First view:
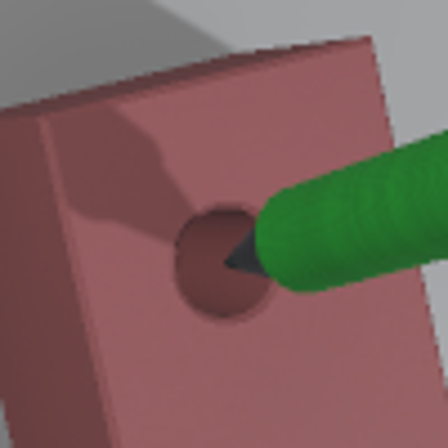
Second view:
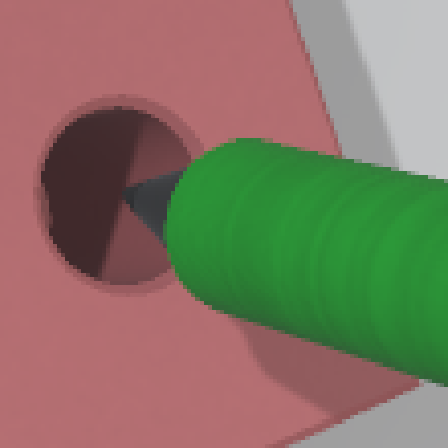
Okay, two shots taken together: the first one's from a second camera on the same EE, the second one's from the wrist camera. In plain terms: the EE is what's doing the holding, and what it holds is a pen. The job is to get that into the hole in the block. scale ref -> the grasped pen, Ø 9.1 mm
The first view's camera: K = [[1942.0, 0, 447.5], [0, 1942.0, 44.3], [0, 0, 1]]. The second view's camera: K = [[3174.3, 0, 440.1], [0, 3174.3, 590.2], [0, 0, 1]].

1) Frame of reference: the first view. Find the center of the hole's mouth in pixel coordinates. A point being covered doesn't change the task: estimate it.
[229, 262]
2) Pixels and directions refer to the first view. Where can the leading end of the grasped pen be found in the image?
[228, 262]
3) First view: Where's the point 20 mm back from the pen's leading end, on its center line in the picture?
[336, 229]
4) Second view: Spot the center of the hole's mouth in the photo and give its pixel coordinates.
[126, 195]
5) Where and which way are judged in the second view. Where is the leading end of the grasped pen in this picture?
[130, 194]
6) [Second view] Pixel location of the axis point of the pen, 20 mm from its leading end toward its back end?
[295, 240]
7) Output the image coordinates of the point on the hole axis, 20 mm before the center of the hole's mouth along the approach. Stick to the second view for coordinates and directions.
[294, 171]
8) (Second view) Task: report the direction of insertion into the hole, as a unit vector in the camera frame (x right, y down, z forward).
[-0.51, -0.05, 0.86]
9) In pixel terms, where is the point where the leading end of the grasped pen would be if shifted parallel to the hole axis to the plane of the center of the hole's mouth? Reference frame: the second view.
[128, 195]
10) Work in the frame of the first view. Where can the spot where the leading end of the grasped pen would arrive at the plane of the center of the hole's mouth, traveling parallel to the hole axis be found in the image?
[227, 262]
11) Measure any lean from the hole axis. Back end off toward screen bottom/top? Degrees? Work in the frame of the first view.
Toward screen top, 10.0°
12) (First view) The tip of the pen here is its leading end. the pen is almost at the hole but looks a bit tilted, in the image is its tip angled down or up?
its tip is angled down.
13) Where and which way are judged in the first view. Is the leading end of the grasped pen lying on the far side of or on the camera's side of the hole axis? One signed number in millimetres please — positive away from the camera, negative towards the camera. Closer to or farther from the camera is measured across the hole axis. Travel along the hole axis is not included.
-0.1
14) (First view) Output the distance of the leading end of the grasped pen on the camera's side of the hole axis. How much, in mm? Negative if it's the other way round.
0.1
